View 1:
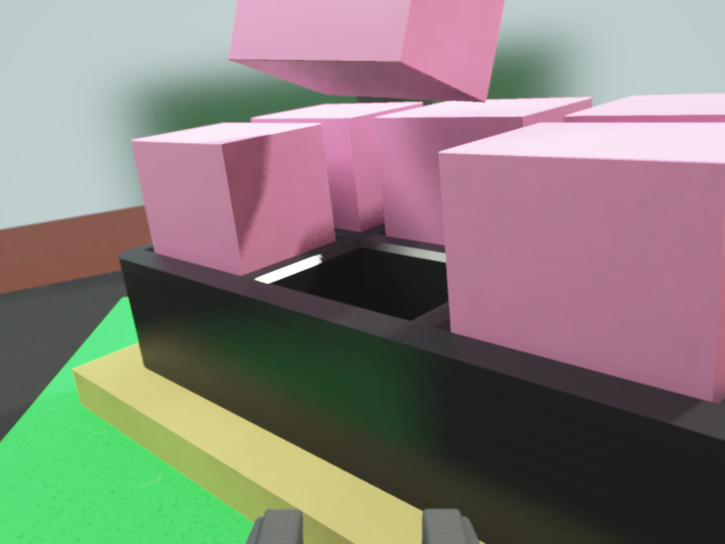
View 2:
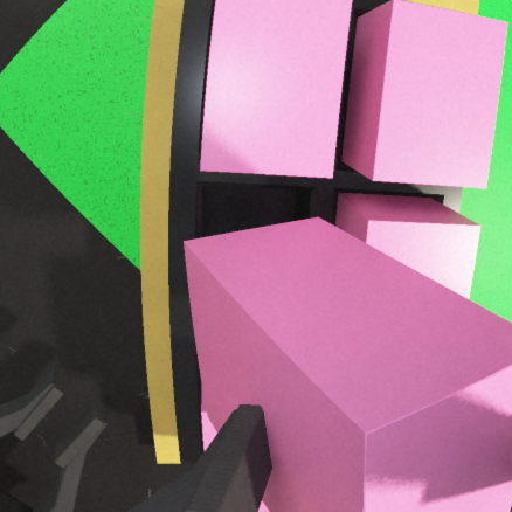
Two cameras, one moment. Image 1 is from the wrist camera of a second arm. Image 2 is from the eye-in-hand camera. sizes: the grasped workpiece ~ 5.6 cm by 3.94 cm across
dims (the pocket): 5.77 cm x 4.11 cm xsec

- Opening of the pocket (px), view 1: [380, 272]
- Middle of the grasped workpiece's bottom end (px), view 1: [356, 81]
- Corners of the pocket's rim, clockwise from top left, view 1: [263, 278], [360, 241], [507, 266], [409, 316]
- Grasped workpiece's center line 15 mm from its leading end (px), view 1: [365, 22]
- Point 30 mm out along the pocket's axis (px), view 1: [370, 169]
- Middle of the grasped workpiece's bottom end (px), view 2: [259, 320]
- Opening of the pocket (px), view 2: [253, 263]
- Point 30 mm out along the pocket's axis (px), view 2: [258, 292]
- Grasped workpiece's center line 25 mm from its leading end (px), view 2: [300, 363]
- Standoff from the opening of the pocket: 53.4 mm
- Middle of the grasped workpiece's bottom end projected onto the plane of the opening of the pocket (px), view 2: [249, 262]
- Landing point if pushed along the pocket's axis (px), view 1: [376, 273]
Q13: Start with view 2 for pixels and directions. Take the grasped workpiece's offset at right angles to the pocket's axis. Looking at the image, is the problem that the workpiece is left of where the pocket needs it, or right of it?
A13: It's left of it.
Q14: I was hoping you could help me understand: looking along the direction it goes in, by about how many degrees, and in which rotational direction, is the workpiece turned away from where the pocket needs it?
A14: 6° counterclockwise
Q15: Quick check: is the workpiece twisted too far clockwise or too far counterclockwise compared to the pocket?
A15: counterclockwise
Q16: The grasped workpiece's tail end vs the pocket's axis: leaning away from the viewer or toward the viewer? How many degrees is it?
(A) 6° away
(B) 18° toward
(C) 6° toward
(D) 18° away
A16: A
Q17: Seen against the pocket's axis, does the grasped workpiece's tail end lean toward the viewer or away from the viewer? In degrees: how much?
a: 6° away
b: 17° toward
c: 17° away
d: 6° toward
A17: a
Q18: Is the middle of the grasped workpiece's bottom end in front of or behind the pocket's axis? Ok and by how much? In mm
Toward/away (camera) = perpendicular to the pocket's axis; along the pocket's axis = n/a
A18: 0.8 mm in front
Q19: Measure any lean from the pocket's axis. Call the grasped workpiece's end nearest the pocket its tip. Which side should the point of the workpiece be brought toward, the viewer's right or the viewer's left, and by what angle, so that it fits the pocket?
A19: The viewer's right, 19°
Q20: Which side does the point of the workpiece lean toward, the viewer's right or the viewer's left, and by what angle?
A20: The viewer's left, 19°
